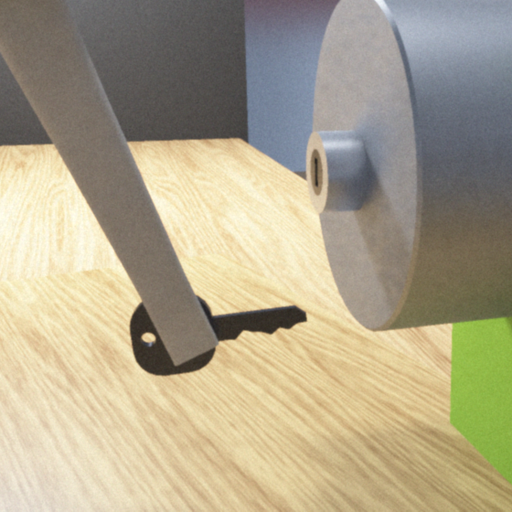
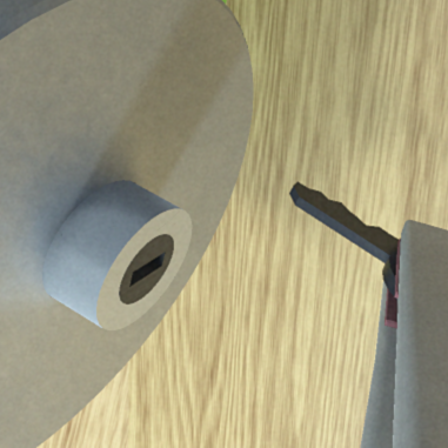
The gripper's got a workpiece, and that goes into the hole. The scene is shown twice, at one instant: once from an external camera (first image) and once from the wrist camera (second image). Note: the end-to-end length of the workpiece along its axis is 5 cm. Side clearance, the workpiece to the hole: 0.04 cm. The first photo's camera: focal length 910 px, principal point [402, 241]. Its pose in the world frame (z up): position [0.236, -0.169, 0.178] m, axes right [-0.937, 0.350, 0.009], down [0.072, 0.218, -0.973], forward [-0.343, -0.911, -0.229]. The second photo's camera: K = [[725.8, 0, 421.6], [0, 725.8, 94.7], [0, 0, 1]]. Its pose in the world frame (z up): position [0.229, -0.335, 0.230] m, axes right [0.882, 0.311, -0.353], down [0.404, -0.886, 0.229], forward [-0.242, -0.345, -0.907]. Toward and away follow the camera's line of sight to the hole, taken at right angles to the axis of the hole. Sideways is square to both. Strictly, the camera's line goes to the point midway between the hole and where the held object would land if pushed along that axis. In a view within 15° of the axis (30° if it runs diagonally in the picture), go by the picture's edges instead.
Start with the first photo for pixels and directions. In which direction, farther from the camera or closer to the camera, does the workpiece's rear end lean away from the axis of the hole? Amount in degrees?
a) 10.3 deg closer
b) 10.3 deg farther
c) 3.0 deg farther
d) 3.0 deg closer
b

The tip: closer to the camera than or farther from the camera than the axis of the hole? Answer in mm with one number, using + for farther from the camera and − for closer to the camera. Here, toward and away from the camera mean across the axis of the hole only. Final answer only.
8.6

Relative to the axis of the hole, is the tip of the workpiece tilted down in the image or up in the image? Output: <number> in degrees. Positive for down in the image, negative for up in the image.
-2.4

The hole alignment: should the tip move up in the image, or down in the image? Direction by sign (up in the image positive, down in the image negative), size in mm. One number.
41.9
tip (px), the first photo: [306, 316]
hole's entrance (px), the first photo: [316, 172]
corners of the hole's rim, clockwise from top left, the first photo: [314, 157], [317, 158], [318, 187], [315, 185]
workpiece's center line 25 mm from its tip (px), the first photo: [221, 328]
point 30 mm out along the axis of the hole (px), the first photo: [211, 177]
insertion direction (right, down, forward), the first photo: [0.94, -0.07, 0.34]
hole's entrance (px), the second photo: [147, 268]
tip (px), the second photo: [293, 187]
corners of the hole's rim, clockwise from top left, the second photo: [132, 272], [165, 251], [161, 265], [129, 287]
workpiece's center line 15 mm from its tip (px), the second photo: [348, 222]
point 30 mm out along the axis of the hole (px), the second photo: [289, 351]
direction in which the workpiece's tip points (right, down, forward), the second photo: [-0.85, -0.52, 0.11]
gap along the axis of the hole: 4.0 mm
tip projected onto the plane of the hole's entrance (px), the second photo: [278, 179]
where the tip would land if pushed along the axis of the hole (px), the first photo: [319, 315]
